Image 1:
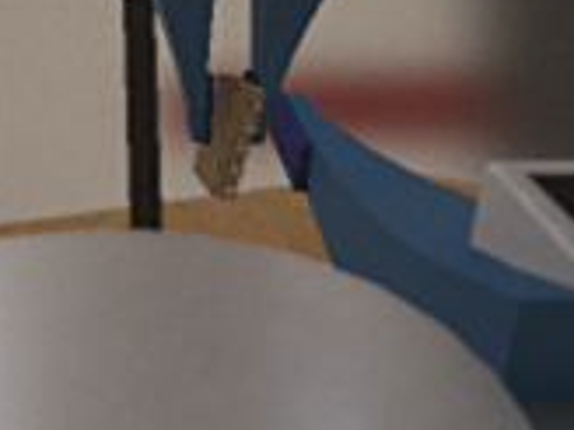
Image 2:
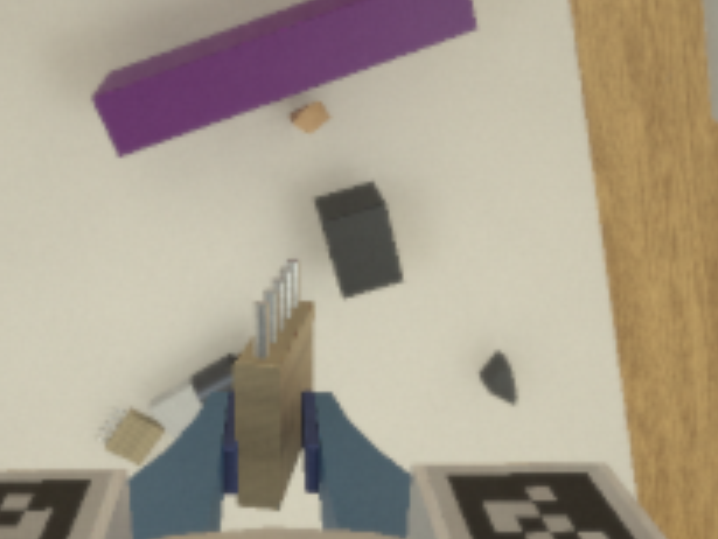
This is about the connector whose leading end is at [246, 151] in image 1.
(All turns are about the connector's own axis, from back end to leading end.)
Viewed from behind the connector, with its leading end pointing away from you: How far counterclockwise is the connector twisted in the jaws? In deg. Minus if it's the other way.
13
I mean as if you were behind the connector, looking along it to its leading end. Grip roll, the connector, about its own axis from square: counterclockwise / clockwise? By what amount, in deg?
counterclockwise, 13°
